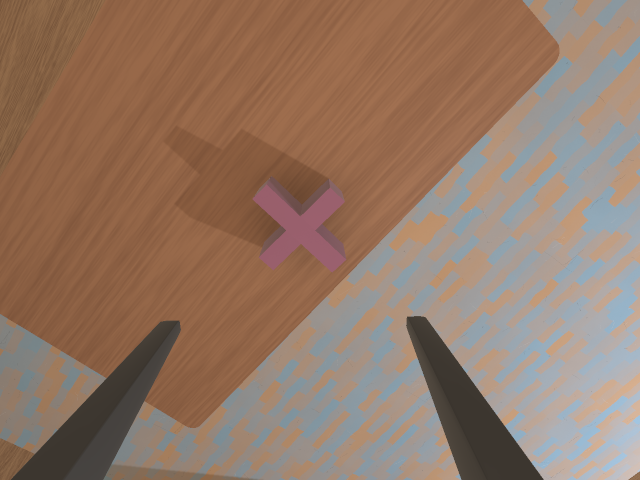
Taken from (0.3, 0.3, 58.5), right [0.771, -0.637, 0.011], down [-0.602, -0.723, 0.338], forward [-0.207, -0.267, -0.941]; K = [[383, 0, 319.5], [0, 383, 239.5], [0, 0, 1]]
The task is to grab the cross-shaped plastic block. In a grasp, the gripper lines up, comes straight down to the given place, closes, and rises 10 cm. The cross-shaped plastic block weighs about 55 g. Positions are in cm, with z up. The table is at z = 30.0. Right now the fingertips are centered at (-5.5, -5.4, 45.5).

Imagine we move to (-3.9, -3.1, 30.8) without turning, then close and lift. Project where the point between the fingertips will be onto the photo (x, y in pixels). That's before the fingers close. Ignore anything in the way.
(300, 179)

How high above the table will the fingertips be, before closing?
0.8 cm

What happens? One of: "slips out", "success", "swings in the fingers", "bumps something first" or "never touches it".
slips out

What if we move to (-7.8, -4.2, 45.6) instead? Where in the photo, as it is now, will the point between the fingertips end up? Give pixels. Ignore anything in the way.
(229, 335)

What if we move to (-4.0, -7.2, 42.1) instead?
(347, 291)
